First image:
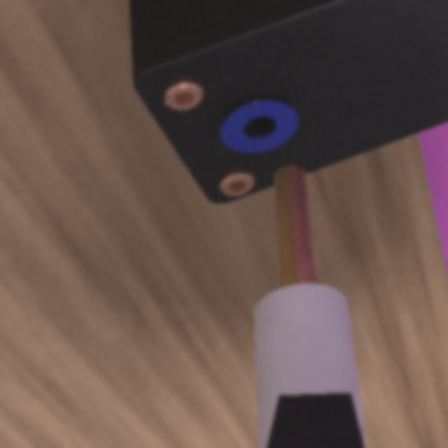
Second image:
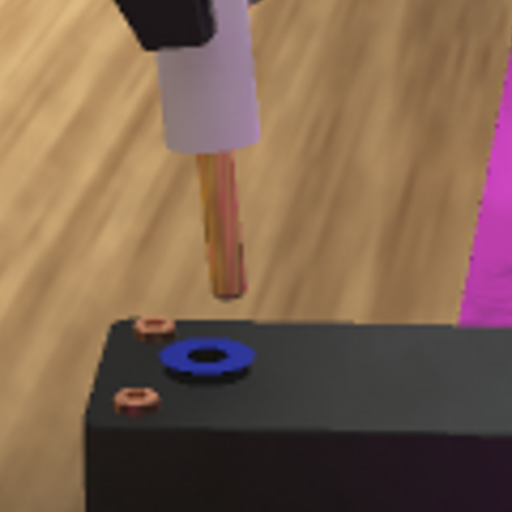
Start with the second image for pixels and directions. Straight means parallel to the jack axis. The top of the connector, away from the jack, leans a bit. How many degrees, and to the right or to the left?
6° to the left
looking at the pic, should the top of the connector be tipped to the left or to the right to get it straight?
right
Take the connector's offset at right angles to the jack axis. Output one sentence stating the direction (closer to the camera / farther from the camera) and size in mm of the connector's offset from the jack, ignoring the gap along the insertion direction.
The connector is 0.8 mm closer to the camera.
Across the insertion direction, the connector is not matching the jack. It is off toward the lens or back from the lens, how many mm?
Toward the lens, 0.8 mm.
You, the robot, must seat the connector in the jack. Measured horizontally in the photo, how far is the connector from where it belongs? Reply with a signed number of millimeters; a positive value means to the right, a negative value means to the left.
+2.5 mm
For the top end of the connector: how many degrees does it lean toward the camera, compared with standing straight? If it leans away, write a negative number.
-4°
